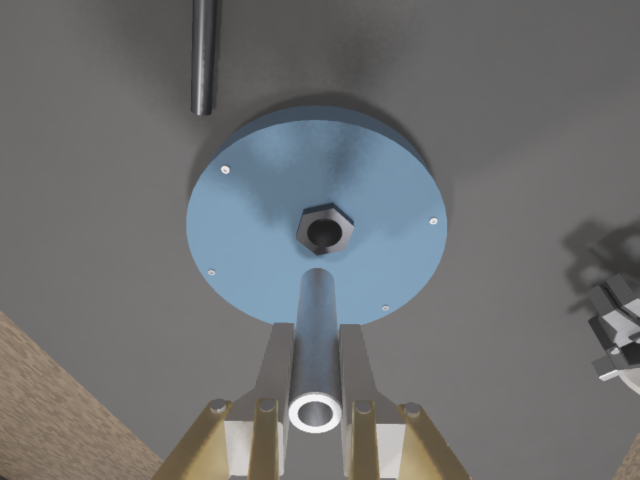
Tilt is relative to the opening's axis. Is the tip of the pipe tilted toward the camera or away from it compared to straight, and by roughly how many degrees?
Away from the camera, 13°
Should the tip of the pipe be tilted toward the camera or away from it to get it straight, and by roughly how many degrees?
Toward the camera, 13°
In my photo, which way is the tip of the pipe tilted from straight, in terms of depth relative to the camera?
Away from the camera
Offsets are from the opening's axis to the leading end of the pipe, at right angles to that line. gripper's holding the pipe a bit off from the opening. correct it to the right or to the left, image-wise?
to the right
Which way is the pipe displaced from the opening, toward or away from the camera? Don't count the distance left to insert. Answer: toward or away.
away
